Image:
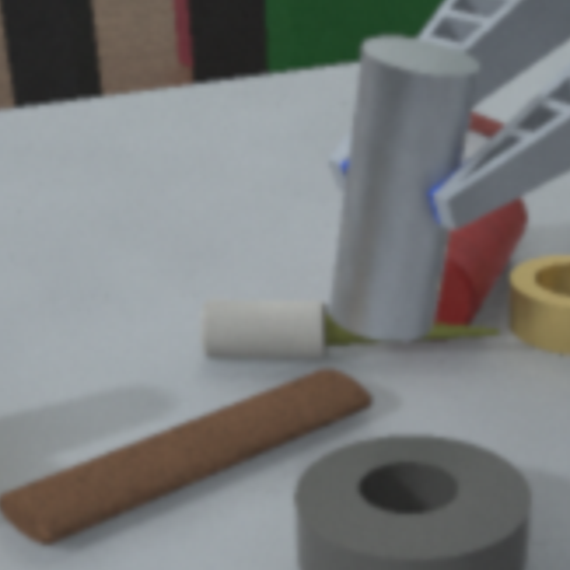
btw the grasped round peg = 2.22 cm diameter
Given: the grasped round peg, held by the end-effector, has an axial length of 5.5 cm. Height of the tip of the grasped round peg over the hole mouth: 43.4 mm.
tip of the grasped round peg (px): (381, 315)
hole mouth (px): (408, 487)
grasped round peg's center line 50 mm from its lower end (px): (417, 81)
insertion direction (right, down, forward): [-0.04, 0.86, 0.50]
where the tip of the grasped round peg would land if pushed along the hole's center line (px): (381, 491)
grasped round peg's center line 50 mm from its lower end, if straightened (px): (381, 74)
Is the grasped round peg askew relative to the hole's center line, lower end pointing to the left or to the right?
left
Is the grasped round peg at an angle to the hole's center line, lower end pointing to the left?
yes
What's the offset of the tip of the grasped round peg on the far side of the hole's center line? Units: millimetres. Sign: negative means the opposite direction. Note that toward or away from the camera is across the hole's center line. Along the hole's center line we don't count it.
-1.8
